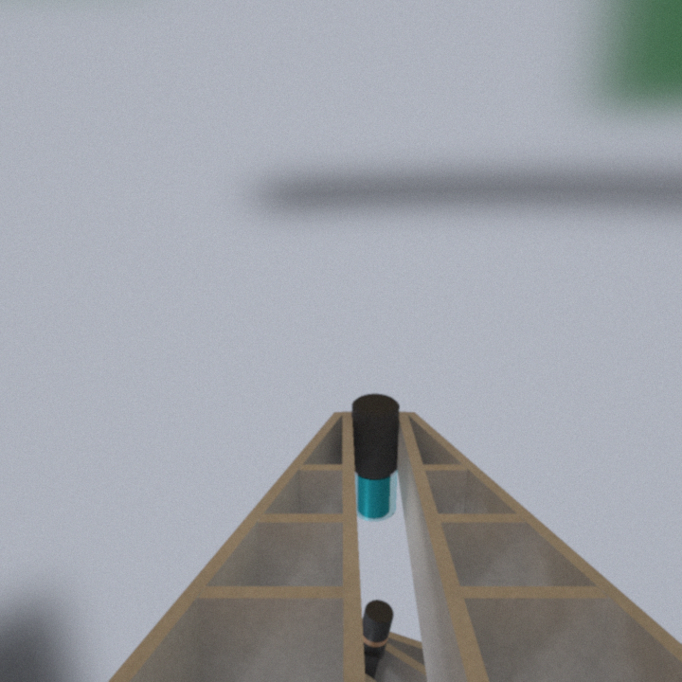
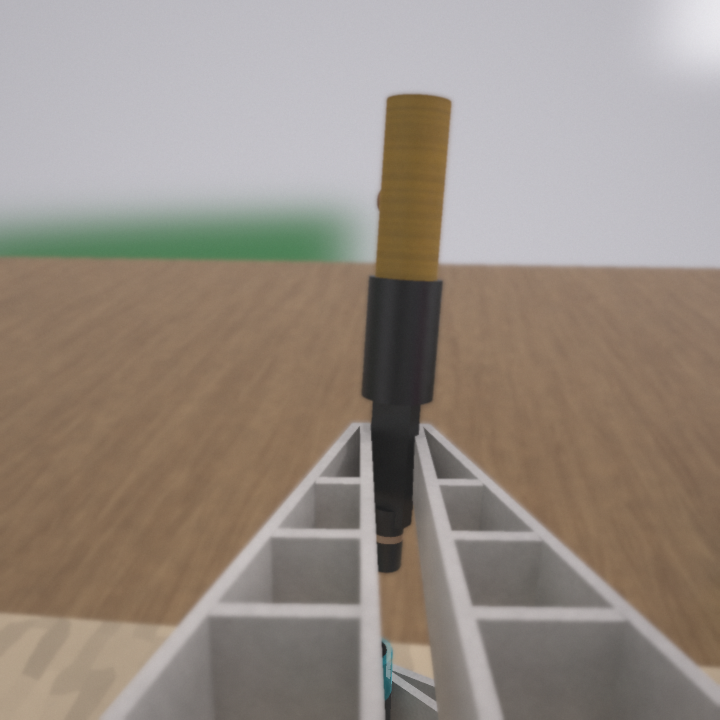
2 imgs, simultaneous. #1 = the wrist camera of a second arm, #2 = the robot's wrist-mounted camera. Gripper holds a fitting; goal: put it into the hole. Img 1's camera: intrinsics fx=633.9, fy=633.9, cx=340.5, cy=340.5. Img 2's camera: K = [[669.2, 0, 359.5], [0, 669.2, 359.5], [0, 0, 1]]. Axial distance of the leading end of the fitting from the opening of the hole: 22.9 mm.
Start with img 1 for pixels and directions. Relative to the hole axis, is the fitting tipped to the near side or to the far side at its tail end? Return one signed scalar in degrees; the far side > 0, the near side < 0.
3
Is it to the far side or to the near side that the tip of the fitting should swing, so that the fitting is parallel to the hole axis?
far side
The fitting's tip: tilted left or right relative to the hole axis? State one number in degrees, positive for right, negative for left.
9
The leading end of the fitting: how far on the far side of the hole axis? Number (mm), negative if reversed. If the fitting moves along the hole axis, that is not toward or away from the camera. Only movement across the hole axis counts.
-4.0
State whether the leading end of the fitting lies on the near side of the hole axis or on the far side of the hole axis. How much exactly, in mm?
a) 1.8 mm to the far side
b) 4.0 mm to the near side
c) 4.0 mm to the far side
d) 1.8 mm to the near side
b
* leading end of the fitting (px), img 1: (379,611)
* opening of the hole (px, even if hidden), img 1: (373,508)
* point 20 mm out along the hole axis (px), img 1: (371,586)
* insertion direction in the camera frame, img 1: [0.00, -0.93, -0.37]
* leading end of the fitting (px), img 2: (384,565)
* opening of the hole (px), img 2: (370,649)
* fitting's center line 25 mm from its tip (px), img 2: (394,435)
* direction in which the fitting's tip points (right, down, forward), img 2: [-0.06, 0.98, 0.18]
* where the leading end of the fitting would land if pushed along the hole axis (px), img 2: (381,663)
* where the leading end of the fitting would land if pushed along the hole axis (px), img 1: (381,521)
